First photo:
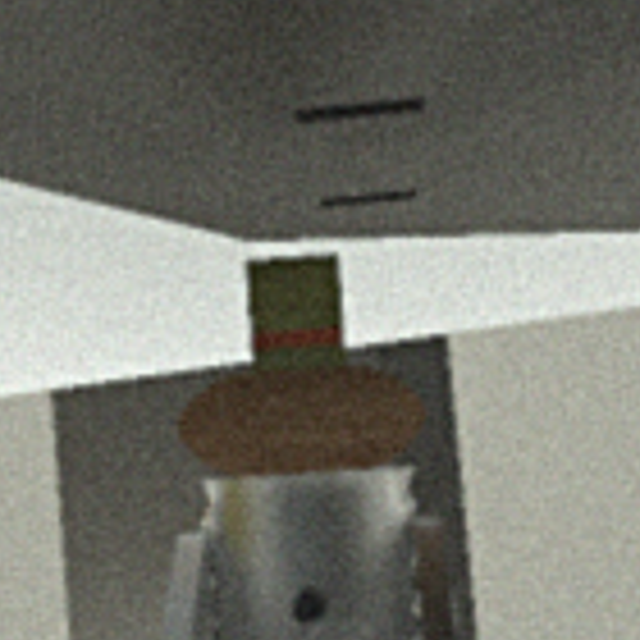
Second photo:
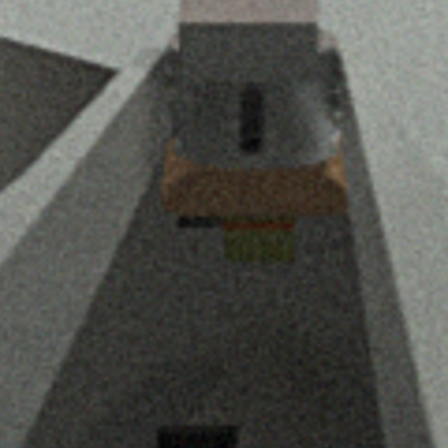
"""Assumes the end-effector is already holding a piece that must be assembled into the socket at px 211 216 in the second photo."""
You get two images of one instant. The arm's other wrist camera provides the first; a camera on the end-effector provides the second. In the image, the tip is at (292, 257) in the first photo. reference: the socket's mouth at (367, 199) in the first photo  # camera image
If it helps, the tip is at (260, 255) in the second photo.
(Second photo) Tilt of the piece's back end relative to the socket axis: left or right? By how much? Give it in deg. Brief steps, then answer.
Tip at (260, 255)
50 mm back along its center line: (251, 10)
If it were straight, that would be at (241, 12)
The difference has a component of 9.9 px right
At about 7.92 px/mm, that's 9.9 / 7.92 = 1.2 mm
Its back end leans asin(1.2 / 50) = 1° that way, so its tip points left
Answer: right, 1°
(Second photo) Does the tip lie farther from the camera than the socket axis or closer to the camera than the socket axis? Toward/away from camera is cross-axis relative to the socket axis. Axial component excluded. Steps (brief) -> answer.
The second photo: tip at (260, 255), socket at (211, 216)
The first photo: tip at (292, 257), socket at (367, 199)
Let g be the gap along the axis, d the offset away from the second photo's camera, and s the offset to the right in the second photo
s ≈ 7.3 mm
In the second photo it looks -6.9 mm out along the axis: 0.64 g + 0.77 d - 0.02 s = -6.9
In the first photo it looks 5.8 mm out along the axis: 0.98 g + 0.2 d + 0.02 s = 5.8
Solving: g = 9.1 mm, d = -16.3 mm
Answer: closer
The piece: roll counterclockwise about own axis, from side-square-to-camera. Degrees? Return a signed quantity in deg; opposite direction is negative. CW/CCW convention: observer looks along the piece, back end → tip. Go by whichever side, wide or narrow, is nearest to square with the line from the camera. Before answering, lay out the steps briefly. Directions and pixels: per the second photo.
Across its tip, its midline runs from (227, 255) to (292, 255)
Square to the camera, that would run from (227, 256) to (292, 253)
So it's rolled about 3° clockwise
Answer: -3
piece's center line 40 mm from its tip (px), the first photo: (315, 611)
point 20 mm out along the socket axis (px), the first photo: (382, 357)
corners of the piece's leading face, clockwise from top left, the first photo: (246, 258), (336, 252), (337, 256), (249, 263)
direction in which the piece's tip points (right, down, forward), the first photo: [-0.07, -0.99, 0.08]
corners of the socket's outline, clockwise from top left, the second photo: (177, 205), (247, 204), (246, 227), (175, 228)
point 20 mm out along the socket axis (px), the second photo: (202, 136)
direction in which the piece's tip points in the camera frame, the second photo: [0.00, 0.73, 0.69]
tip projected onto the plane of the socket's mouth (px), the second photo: (263, 289)
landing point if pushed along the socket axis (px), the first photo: (285, 180)
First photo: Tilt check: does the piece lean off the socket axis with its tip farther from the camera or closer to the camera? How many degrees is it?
0°
